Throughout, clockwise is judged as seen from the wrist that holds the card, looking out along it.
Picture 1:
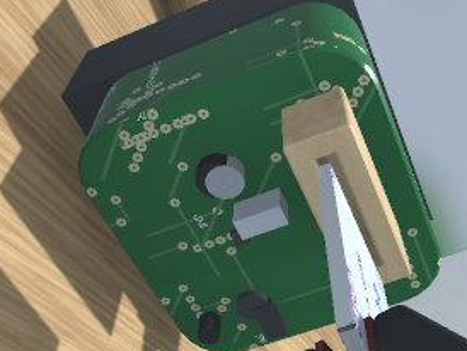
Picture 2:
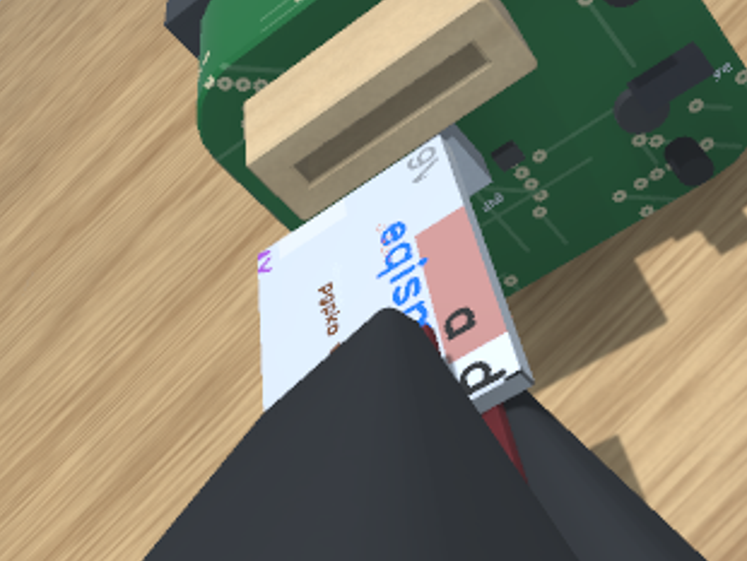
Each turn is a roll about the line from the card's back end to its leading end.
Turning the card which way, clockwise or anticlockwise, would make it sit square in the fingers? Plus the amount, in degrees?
12° anticlockwise
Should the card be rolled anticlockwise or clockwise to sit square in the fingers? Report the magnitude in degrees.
12° anticlockwise
